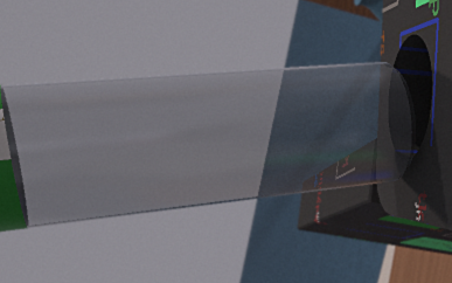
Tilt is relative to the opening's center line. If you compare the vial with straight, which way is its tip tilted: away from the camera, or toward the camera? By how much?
Away from the camera, 4.4 degrees

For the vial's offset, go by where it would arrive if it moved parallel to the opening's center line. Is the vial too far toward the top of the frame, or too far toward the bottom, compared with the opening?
Too far toward the bottom

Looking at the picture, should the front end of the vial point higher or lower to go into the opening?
lower
